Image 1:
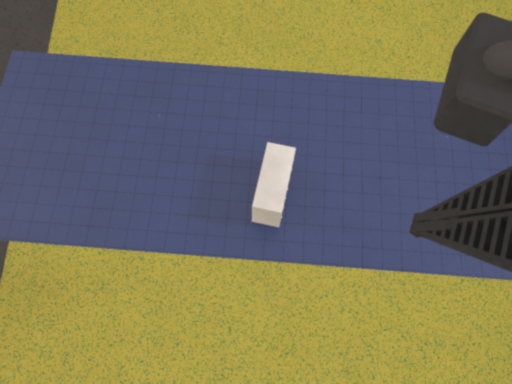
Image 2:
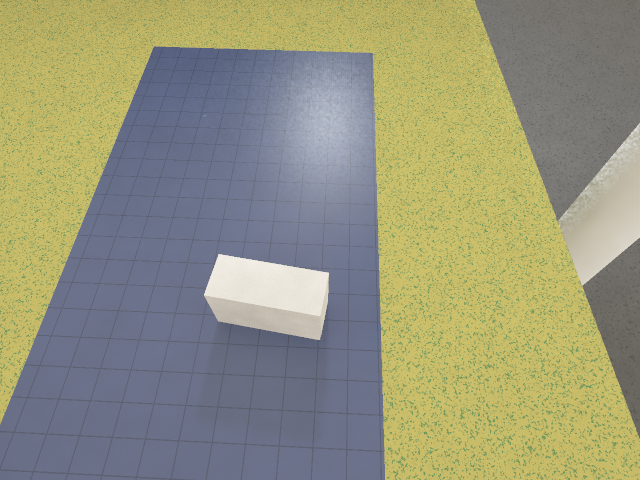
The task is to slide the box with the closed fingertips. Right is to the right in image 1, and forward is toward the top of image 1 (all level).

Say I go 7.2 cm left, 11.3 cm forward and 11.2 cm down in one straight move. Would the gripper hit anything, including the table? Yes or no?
No
